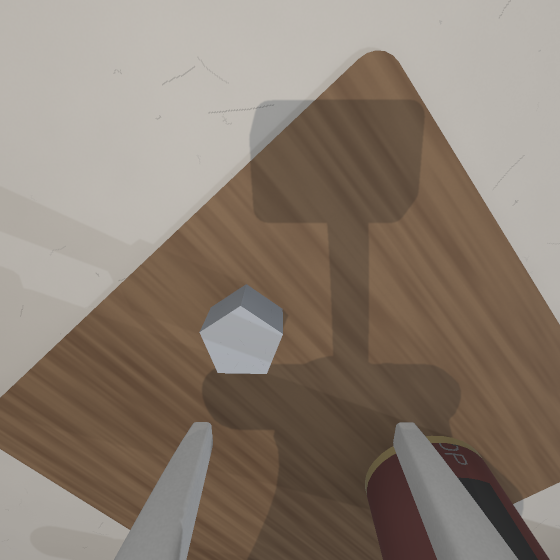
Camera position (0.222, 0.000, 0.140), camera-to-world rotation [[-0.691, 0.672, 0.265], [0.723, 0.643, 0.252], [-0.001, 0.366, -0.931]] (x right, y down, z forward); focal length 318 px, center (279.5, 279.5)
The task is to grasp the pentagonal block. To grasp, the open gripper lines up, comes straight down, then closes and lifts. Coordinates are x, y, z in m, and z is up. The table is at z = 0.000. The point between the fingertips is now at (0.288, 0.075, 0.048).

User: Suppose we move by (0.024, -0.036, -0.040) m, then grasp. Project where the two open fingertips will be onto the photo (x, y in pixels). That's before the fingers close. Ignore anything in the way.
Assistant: (140, 354) and (282, 354)

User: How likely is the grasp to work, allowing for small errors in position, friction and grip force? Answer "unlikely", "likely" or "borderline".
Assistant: unlikely

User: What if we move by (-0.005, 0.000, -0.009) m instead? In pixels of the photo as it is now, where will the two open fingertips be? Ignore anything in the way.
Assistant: (223, 410) and (396, 410)

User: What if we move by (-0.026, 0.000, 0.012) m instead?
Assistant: (254, 420) and (468, 420)

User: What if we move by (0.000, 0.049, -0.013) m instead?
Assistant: (301, 466) and (453, 466)

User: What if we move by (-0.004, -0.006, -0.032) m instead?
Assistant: (220, 365) and (369, 365)

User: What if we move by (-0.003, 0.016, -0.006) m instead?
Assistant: (249, 439) and (420, 439)
